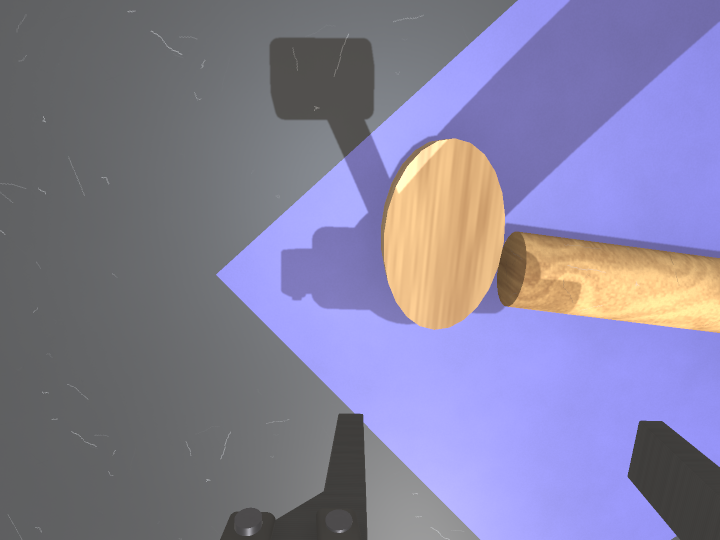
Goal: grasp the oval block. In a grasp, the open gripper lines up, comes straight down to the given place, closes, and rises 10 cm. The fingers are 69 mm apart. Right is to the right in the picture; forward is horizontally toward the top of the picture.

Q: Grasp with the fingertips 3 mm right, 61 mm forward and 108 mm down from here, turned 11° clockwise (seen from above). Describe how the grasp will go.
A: It's held firmly, and lifts cleanly.
